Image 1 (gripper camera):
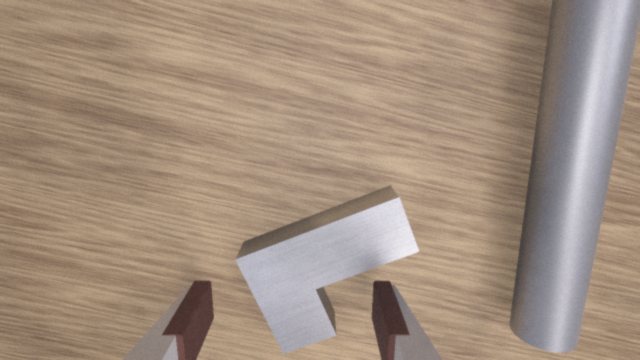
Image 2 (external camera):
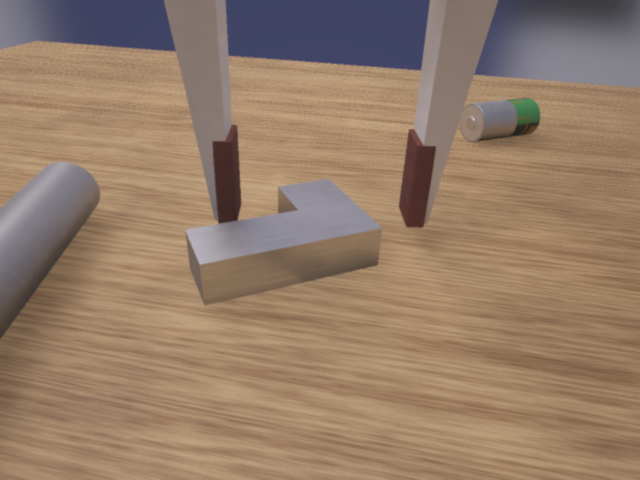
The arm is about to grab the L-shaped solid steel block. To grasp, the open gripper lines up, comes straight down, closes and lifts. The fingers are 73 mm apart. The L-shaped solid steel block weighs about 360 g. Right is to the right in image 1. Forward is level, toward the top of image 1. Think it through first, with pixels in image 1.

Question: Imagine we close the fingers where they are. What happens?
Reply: Open fingertips: [213, 299] and [372, 299]
Their height above the table: 10 mm
Way in: clear.
The fingers overlap it by 8 mm from their tips.
Width at the pads: 35 mm
Once gripped, the pads press on it about 10° from head-on.
Weight: about 360 g
Center of mass: [319, 263], 21 mm horizontally from the middle of where it's gripped
The pads can hold that.
Answer: It's held firmly, and lifts cleanly.
